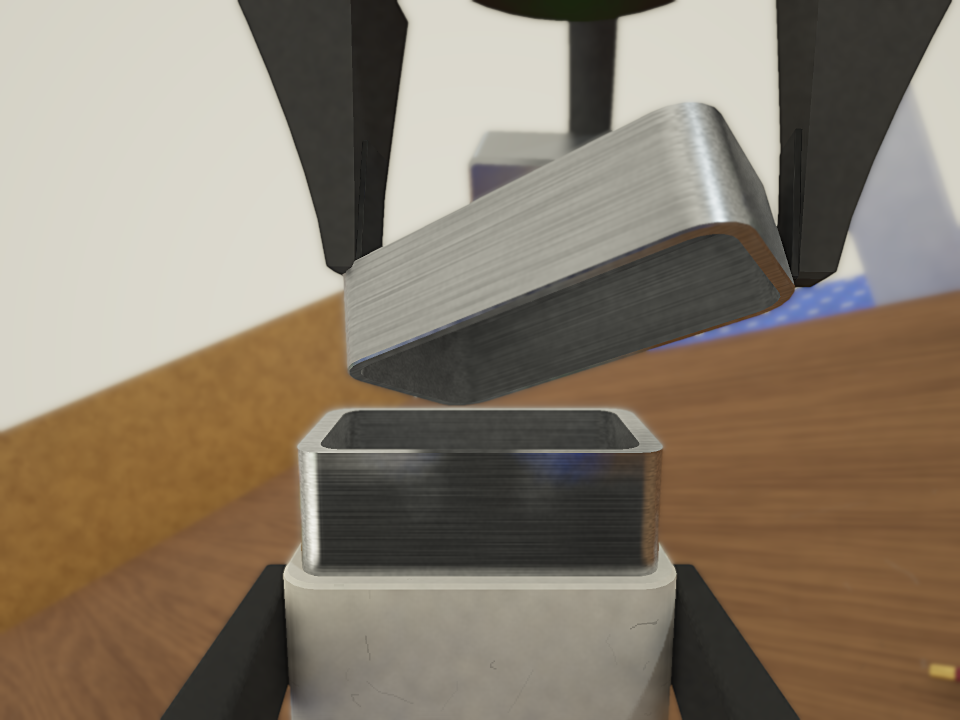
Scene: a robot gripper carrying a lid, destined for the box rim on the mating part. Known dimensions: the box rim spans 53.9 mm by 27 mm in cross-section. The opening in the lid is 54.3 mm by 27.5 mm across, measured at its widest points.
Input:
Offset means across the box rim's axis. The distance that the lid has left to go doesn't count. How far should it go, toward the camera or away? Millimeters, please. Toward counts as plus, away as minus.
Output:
-12.6 mm
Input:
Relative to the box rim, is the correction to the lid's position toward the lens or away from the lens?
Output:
Away from the lens
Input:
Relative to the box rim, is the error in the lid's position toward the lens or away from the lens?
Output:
Toward the lens
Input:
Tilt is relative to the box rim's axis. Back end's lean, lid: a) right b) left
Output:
b
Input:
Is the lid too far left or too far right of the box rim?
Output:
right
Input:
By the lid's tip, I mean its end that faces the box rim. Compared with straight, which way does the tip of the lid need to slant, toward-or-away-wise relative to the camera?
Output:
Away from the camera
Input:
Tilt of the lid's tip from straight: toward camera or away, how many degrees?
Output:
Toward, 29.9°
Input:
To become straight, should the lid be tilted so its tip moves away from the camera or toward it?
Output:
It should be tilted so its tip moves away from the camera.
